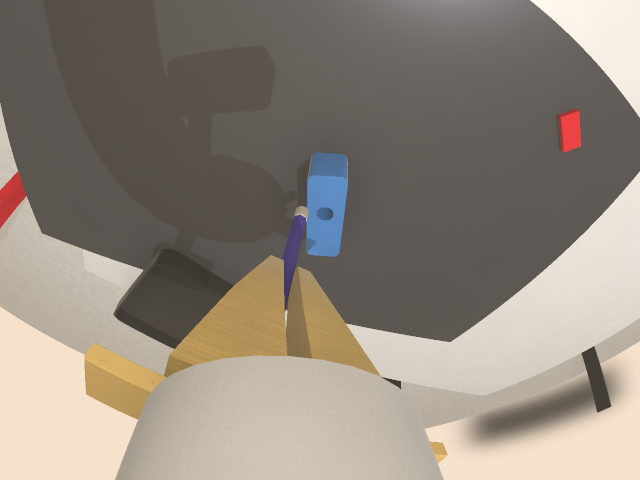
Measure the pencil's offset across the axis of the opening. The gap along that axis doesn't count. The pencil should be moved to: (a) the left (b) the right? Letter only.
b
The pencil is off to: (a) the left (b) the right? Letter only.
a
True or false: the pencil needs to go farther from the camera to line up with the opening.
True
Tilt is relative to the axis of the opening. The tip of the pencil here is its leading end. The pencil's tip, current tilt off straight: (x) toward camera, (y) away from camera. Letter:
y
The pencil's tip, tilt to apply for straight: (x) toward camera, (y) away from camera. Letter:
x
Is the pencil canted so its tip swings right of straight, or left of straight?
Right
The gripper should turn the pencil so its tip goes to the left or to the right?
So the tip goes to the left.
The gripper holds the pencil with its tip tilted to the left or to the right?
The tip is tilted to the right.
